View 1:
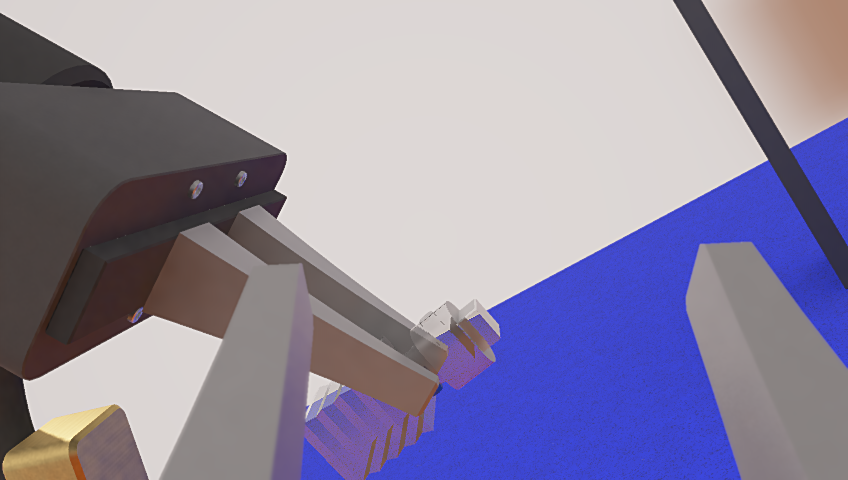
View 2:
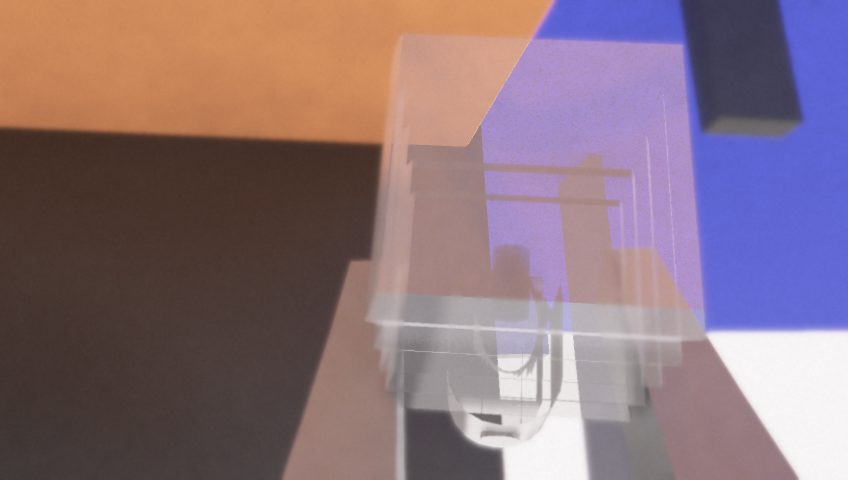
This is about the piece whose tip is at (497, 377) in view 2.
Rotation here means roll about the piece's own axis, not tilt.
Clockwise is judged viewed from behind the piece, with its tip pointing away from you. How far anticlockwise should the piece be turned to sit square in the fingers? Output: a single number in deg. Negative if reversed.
+6
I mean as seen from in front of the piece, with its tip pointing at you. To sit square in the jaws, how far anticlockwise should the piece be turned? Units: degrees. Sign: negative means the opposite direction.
-6
